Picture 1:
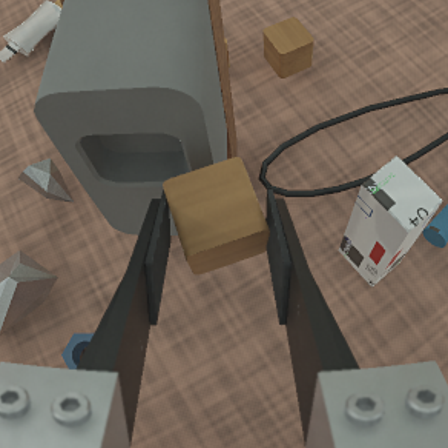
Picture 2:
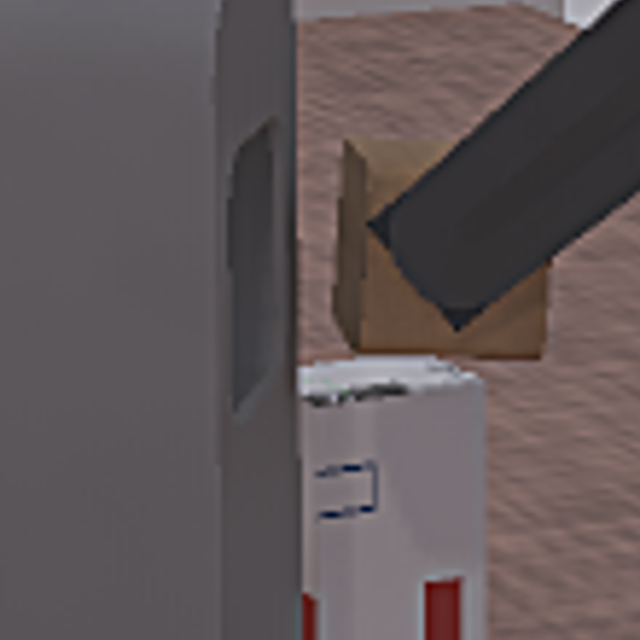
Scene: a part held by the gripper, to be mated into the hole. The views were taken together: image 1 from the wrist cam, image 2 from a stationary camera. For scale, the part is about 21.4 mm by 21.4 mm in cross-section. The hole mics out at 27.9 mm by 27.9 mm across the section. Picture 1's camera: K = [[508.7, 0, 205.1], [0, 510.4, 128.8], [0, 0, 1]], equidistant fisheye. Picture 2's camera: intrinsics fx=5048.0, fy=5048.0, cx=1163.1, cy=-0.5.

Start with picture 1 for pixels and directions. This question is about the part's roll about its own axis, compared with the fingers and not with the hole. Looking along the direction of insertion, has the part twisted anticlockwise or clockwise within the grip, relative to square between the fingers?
anticlockwise
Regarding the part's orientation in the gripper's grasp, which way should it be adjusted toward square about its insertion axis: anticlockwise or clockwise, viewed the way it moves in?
Clockwise
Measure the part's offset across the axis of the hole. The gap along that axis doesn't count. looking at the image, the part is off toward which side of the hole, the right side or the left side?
the right side
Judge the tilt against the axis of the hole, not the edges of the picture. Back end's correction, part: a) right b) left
b
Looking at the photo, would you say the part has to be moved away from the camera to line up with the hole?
Yes
